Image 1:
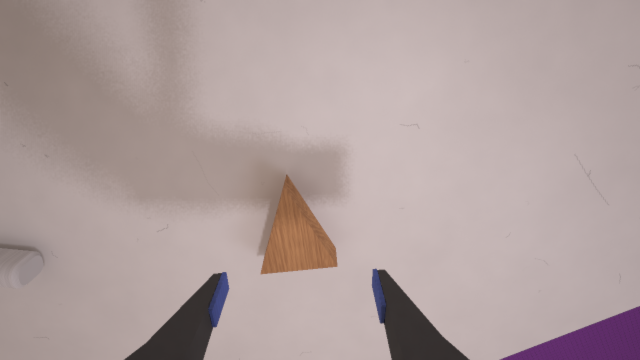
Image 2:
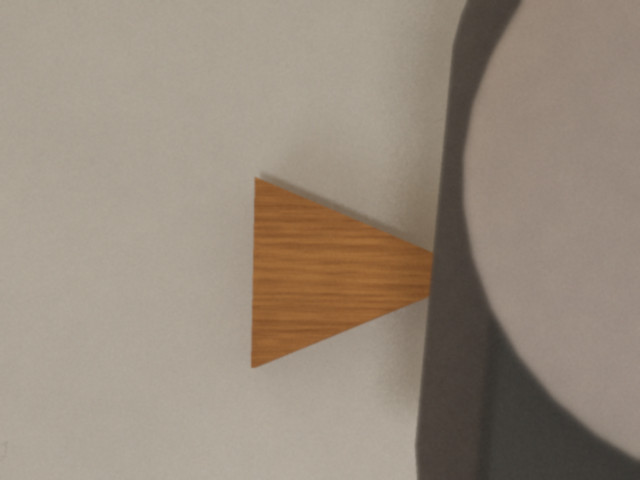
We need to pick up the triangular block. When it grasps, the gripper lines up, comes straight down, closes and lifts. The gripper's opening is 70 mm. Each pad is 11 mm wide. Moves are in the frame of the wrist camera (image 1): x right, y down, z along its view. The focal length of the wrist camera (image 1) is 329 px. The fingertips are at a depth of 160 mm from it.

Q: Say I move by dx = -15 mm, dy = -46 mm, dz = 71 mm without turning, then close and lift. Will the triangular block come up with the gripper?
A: Yes.
